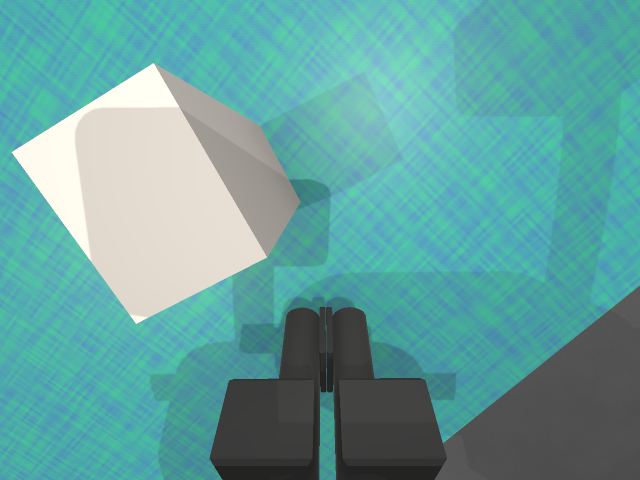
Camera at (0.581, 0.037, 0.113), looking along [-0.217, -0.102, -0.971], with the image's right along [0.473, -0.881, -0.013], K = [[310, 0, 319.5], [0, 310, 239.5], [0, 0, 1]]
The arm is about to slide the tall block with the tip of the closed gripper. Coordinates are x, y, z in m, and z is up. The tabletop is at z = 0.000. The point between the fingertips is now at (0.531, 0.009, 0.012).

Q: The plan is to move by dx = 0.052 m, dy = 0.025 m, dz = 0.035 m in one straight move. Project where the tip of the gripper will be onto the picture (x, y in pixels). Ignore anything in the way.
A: (339, 163)

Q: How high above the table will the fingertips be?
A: 0.046 m

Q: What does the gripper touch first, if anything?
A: The tall block

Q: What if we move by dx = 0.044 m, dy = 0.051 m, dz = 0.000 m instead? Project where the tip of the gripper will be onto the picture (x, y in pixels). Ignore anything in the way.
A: (250, 147)

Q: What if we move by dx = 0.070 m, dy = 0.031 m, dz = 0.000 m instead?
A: (345, 102)

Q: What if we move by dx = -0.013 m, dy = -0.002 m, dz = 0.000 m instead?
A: (315, 358)
